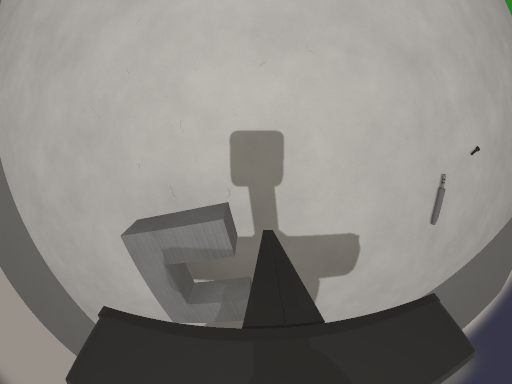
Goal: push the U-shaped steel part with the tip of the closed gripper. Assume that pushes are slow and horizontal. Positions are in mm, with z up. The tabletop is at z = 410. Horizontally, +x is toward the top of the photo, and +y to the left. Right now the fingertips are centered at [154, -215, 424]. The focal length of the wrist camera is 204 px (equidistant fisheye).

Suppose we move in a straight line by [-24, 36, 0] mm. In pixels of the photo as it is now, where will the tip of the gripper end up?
[217, 261]

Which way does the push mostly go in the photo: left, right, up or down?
left

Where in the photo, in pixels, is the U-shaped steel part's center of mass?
[188, 274]

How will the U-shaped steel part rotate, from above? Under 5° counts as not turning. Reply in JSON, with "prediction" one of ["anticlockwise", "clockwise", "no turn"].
{"prediction": "no turn"}

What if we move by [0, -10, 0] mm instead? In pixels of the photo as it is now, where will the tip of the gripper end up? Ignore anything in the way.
[282, 233]

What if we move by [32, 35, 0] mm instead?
[212, 188]
